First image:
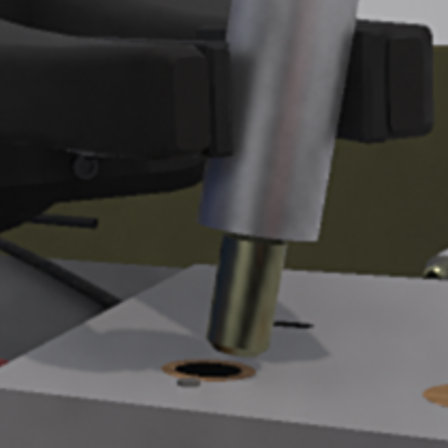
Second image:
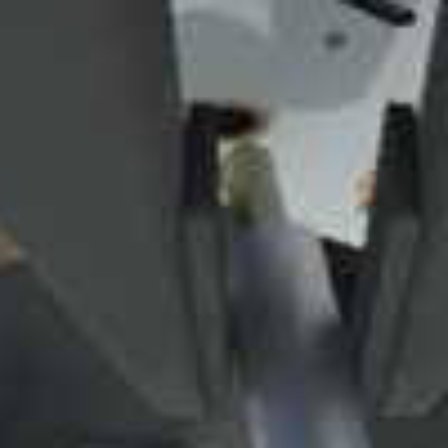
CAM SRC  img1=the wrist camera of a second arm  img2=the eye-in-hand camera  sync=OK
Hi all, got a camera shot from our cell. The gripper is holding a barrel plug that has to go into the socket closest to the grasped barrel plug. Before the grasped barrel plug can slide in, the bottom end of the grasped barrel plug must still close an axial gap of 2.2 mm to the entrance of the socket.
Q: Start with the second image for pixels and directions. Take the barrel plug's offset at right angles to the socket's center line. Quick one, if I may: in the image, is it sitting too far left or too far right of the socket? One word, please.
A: right

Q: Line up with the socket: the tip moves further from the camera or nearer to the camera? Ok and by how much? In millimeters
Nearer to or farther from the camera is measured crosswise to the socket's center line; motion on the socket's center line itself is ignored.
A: 2.7 mm nearer

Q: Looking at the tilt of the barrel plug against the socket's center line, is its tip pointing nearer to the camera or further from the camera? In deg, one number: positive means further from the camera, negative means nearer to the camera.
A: 0

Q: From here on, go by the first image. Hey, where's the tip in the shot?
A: (235,352)

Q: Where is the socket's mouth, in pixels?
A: (208,370)

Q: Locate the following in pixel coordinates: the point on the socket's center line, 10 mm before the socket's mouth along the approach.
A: (210,261)

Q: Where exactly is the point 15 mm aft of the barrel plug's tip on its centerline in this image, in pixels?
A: (263,185)

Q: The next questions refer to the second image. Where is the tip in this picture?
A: (244,154)

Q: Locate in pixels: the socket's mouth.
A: (227,122)

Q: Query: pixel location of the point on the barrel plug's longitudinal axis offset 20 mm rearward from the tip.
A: (285,329)

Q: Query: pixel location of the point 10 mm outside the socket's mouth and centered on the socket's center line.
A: (232,207)

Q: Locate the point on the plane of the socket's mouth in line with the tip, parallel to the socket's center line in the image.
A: (243,136)

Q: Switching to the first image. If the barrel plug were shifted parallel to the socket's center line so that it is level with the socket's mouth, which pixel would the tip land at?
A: (235,376)

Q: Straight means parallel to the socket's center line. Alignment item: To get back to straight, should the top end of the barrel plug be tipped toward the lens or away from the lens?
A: The top end should be tipped 3° toward the lens.

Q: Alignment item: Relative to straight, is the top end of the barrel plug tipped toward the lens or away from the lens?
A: The top end is tipped 3° away from the lens.
